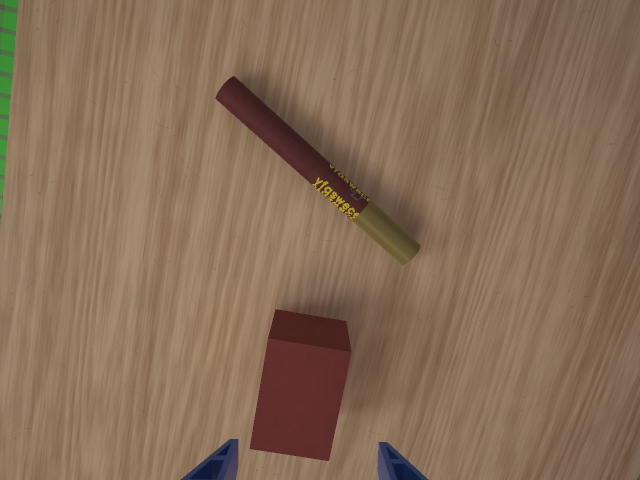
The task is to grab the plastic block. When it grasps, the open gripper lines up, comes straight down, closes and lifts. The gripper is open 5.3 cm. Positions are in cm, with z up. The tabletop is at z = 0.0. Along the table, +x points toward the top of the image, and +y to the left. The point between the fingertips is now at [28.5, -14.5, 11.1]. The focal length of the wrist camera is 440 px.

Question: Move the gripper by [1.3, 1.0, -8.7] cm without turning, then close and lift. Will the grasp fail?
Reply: Yes
